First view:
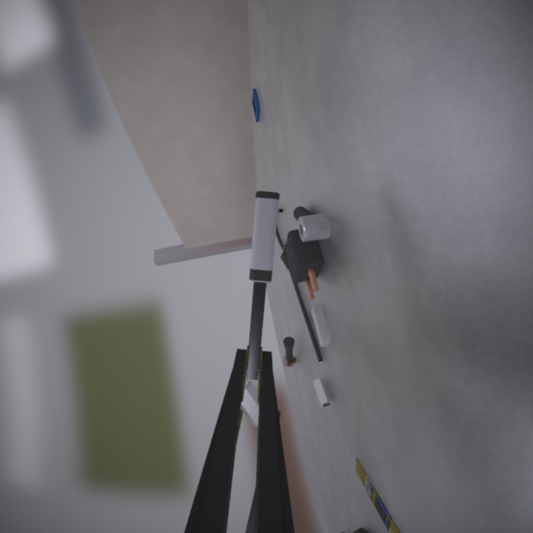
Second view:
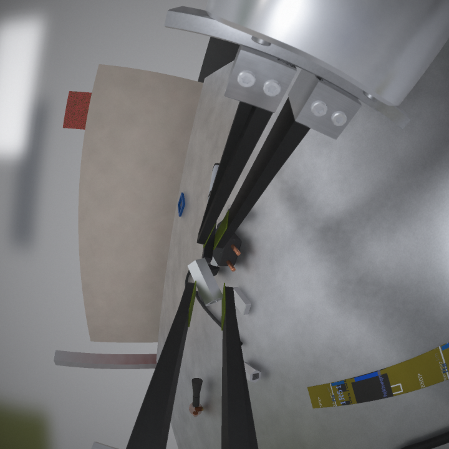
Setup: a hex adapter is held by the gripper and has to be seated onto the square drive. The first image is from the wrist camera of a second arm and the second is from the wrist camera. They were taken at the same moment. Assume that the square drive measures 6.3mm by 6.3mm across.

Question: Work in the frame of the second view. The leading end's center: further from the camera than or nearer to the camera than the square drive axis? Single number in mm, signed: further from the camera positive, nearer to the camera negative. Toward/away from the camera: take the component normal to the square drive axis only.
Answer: -3.3

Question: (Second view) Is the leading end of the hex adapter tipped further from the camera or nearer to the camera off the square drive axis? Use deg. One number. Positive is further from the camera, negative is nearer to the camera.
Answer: -6

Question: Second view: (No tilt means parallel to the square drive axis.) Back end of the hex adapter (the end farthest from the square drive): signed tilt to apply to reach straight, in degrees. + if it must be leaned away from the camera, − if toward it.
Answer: -6°

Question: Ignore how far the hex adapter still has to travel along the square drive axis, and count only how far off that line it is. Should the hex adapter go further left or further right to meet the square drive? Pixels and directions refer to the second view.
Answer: right

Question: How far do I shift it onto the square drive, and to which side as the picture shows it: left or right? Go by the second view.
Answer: 6.3 mm to the right

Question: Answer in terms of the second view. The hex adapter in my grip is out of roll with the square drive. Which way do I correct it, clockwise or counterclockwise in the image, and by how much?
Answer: Counterclockwise, by 10°.
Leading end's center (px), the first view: (239, 385)
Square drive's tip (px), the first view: (252, 376)
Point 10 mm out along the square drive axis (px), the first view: (251, 391)
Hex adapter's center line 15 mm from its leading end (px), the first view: (252, 404)
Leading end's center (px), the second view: (196, 263)
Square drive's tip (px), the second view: (206, 259)
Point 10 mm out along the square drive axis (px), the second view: (205, 273)
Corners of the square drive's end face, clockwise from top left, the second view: (203, 256), (212, 258), (210, 263), (201, 261)
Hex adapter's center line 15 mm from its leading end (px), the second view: (206, 283)
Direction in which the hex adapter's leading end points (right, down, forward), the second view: [-0.43, -0.80, 0.41]
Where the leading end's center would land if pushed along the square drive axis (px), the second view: (197, 256)
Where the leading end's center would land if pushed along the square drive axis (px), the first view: (239, 377)

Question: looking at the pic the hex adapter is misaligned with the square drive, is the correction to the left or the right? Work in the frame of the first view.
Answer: to the right

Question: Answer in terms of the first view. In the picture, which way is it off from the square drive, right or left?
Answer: left

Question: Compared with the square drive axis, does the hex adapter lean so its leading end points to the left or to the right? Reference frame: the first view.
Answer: Left

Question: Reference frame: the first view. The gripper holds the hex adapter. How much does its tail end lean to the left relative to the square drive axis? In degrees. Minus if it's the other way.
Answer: -32
